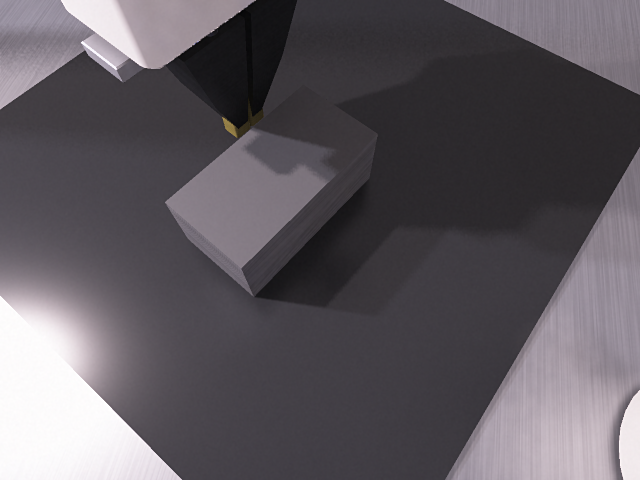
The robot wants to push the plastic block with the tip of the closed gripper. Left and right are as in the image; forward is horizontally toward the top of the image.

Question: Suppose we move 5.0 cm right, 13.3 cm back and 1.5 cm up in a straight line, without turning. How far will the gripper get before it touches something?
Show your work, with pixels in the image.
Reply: Path of the gripper's tip: (245, 122) to (359, 407)
Height above the table: 1.3 cm to 2.8 cm
After 1.3 cm, a finger hits the plastic block at (261, 120).
Answer: About 1.3 cm
